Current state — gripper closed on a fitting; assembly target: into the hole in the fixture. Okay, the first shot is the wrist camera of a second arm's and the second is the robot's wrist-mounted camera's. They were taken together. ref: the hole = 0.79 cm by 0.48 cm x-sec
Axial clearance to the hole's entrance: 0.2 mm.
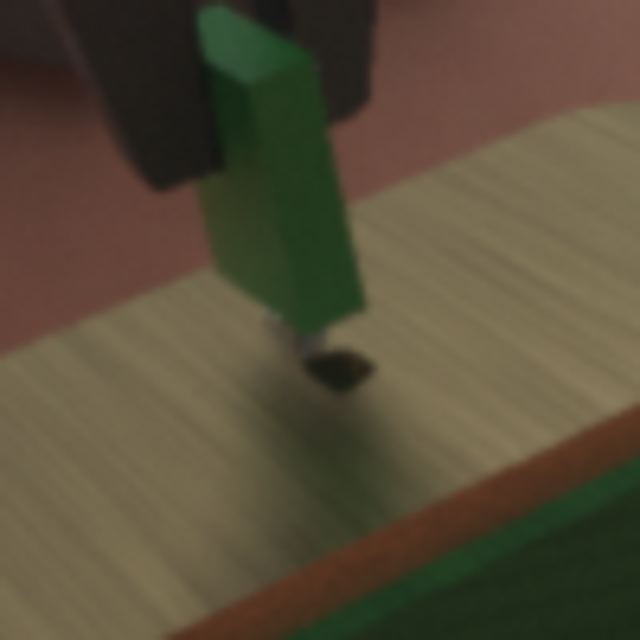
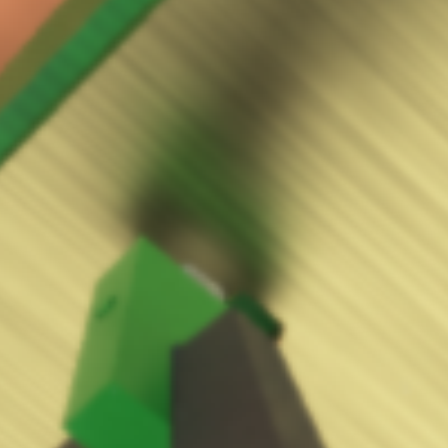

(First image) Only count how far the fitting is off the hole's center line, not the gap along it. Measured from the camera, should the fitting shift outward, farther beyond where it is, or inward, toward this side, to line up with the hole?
Inward
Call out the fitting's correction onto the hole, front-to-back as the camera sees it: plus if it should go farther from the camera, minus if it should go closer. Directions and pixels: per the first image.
-6 mm
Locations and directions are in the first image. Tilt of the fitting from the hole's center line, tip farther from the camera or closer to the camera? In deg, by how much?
0.7 degrees farther
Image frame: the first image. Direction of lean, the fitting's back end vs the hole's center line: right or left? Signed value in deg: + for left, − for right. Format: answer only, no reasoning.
0.0
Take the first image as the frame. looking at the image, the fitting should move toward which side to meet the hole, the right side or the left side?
the right side
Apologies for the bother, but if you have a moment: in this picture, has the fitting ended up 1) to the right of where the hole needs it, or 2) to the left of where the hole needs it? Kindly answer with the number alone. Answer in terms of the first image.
2
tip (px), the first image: [302, 343]
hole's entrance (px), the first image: [341, 368]
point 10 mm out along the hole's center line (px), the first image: [319, 271]
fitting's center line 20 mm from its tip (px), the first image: [257, 149]
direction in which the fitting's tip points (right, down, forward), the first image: [0.18, 0.87, 0.45]
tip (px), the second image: [194, 286]
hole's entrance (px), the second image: [248, 325]
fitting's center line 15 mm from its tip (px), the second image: [181, 369]
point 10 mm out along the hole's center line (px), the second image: [241, 379]
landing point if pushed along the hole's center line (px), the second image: [194, 285]
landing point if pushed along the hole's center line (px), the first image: [302, 344]
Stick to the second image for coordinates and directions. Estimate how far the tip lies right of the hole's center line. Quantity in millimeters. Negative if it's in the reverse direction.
-6
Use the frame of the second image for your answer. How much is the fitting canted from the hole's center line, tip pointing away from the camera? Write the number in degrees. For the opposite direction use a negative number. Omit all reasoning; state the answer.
-0.6
